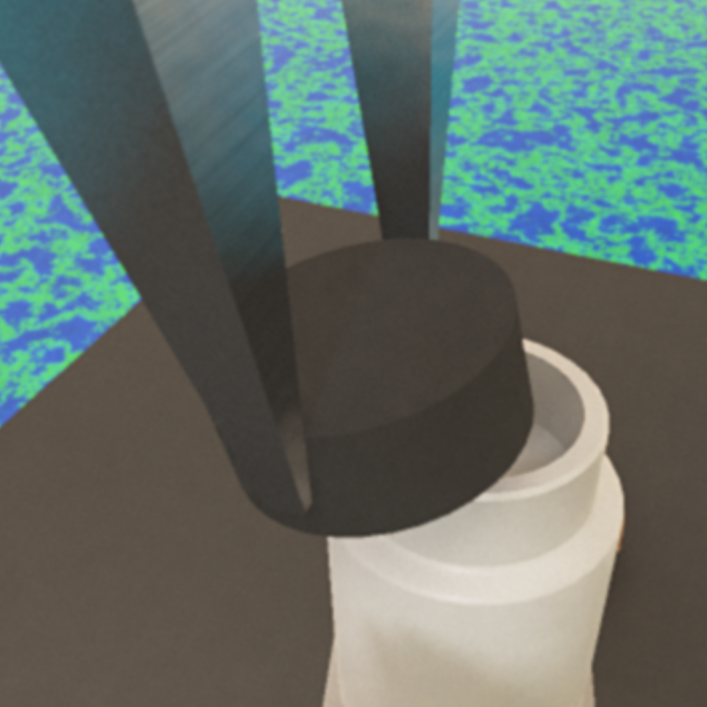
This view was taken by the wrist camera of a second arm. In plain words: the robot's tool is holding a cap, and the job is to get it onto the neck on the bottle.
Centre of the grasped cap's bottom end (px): (380, 424)
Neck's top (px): (476, 404)
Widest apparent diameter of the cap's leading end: 305 px
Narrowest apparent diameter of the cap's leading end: 193 px
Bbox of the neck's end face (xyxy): [354, 332, 603, 493]
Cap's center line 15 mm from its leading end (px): (361, 360)
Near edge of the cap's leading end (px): (370, 538)
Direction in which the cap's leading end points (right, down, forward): [0.26, 0.76, 0.59]
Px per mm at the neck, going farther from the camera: 3.3
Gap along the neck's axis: 5.9 mm
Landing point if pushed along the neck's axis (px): (381, 448)

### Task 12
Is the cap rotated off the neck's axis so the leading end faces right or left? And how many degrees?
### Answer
12° right

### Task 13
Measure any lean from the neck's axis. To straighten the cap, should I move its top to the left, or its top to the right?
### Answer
Top to the right

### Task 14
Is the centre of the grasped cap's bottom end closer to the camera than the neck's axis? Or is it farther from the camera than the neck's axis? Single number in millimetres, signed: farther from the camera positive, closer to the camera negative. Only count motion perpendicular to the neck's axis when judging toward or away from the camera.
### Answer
-13.3

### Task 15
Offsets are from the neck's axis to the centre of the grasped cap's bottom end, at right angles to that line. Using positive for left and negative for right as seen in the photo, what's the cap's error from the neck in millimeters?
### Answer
+17.9 mm

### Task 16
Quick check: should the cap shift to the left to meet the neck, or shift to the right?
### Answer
It should shift to the right.
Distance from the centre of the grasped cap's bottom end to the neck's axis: 22.3 mm
